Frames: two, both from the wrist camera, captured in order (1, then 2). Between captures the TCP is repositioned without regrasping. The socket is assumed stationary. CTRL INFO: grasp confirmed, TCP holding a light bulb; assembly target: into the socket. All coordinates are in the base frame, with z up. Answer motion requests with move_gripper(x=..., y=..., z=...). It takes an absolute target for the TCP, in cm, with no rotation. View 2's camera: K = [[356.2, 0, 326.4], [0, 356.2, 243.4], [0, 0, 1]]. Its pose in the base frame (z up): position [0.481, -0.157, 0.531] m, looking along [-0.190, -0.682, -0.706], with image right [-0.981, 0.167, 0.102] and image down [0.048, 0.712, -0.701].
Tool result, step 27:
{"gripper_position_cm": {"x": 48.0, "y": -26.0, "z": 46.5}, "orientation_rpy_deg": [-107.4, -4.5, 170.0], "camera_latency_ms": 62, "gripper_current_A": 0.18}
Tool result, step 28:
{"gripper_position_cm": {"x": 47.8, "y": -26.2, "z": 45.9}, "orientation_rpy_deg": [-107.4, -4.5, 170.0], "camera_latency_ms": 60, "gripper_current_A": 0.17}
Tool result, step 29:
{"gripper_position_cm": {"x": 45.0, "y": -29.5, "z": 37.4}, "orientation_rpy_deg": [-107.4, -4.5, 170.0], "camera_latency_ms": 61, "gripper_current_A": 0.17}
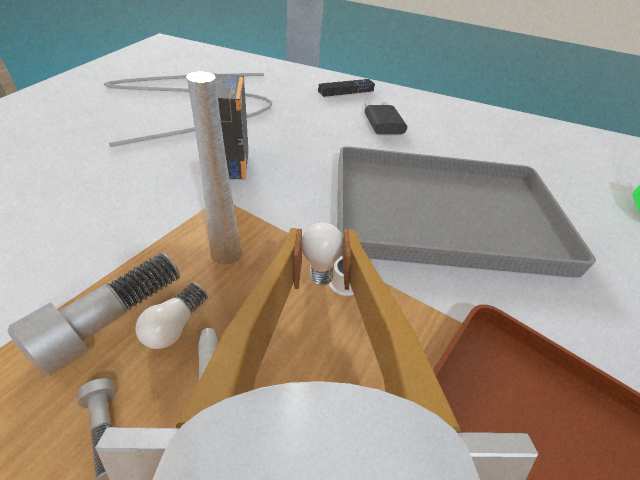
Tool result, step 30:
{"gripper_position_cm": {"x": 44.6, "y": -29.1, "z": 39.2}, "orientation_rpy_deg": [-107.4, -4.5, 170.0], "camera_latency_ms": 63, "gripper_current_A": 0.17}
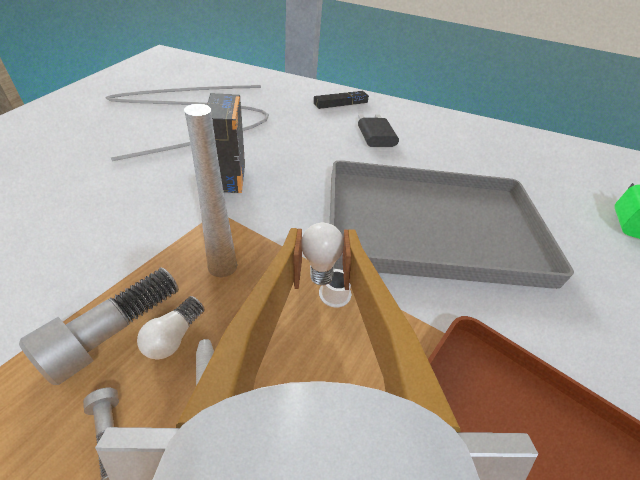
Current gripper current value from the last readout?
0.17 A

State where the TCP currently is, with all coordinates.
{"x": 44.6, "y": -29.1, "z": 39.2}

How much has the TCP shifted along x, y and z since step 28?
{"x": -3.2, "y": -2.9, "z": -6.7}

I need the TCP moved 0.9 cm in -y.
move_gripper(x=44.6, y=-30.0, z=39.2)
